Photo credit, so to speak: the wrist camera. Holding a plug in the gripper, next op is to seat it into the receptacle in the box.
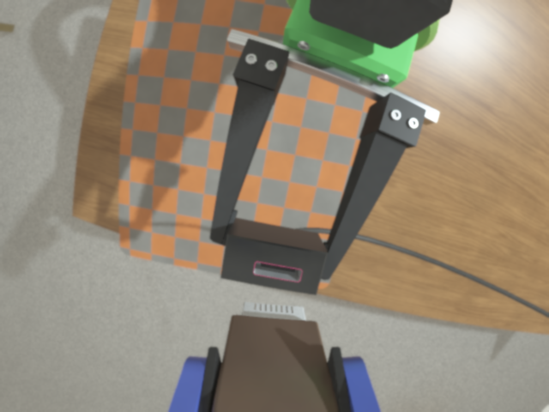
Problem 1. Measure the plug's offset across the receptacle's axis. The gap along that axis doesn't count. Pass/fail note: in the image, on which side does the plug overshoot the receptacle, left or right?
Left
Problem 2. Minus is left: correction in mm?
1.6 mm
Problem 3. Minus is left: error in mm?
-1.6 mm
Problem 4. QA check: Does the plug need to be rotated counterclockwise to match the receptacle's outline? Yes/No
No
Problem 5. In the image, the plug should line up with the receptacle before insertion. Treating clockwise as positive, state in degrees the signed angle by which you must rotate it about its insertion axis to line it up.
+5°
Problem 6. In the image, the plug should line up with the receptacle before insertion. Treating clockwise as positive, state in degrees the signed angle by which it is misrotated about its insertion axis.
-5°
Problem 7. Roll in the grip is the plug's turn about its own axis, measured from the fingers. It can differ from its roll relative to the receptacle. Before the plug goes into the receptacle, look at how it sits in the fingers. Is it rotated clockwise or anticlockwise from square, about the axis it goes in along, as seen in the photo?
It's rotated clockwise from square.
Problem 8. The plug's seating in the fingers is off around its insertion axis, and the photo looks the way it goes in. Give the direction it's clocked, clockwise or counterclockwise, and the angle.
clockwise, 6°
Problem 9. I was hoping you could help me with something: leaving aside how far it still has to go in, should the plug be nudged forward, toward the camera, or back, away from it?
back
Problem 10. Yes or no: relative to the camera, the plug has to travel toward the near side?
No
